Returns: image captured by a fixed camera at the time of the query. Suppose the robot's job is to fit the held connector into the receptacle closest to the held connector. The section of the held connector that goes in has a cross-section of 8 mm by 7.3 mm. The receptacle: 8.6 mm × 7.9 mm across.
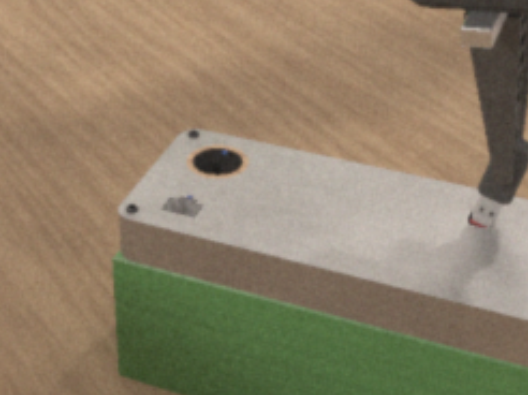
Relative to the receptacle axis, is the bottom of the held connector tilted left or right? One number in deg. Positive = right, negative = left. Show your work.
Bottom at [482, 218]
30 mm back along its center line: [514, 151]
If it were straight, that would be at [490, 144]
The difference has a component of 24.5 px right
At about 3.15 px/mm, that's 24.5 / 3.15 = 7.8 mm
Its tail end leans asin(7.8 / 30) = 15° that way, so its bottom points left
=> -15

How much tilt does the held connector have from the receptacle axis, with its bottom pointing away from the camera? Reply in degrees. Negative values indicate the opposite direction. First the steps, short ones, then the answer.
If it were straight, the held connector would be seen about 56° from end-on
It's seen about 55° from end-on
Its tail end leans 56 - 55 = 1° closer to the camera, so its bottom points farther from the camera
=> 1

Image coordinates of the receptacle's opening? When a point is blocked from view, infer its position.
[480, 220]

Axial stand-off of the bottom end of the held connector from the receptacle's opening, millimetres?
1.1 mm

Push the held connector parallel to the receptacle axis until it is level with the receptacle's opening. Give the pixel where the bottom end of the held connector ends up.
[482, 221]
